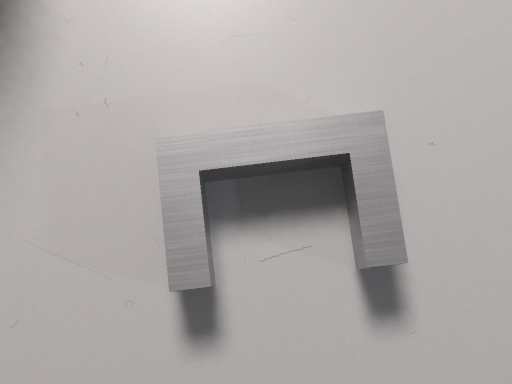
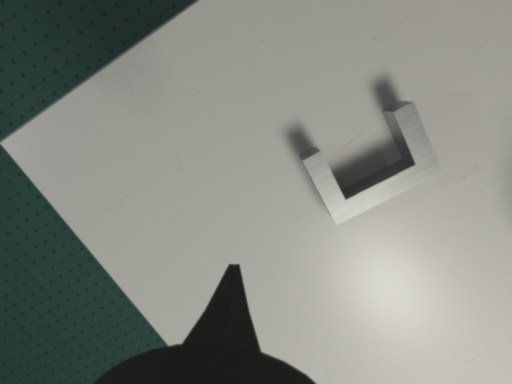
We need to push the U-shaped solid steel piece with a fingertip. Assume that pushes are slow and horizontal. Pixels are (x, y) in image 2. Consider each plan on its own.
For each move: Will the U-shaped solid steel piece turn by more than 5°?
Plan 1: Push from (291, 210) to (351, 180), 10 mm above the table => No
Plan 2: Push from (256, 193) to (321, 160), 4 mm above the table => Yes
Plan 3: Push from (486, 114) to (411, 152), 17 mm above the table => No
